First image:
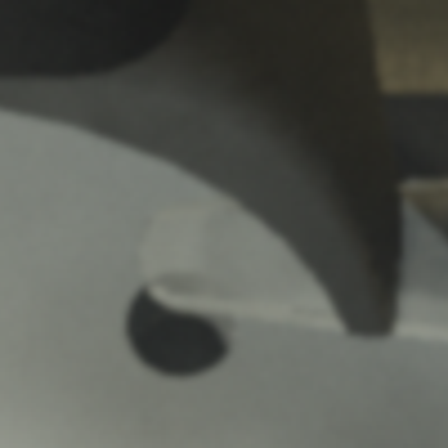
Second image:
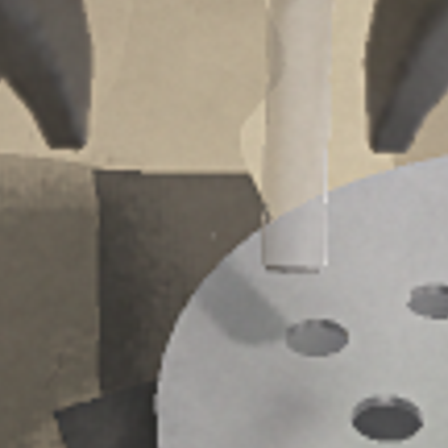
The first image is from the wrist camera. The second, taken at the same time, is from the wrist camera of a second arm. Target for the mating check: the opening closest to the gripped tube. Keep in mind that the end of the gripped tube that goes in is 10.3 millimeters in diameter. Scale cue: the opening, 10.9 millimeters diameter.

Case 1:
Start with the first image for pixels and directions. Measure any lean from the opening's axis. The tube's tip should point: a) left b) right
b
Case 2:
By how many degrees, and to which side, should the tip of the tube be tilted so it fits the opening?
20° to the right
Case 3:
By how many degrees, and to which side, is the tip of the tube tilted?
20° to the left
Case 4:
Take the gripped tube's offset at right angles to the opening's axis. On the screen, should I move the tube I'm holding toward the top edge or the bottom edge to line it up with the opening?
bottom
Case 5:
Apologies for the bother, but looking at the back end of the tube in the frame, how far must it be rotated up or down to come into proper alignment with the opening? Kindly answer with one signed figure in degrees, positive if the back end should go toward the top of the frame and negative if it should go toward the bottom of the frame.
+12°
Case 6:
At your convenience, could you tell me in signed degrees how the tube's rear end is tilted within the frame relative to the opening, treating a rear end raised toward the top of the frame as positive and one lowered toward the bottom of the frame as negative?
-12°
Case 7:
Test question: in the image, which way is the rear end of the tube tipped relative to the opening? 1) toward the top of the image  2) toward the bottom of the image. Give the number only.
2
